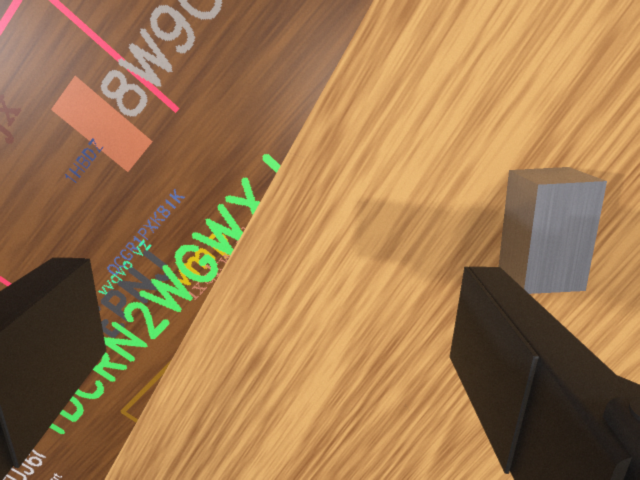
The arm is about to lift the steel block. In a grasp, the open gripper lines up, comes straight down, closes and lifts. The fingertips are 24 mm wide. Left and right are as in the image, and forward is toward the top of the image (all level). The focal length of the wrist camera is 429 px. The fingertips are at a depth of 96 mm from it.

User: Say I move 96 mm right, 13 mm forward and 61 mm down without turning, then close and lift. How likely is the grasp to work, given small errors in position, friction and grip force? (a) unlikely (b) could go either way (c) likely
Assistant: b
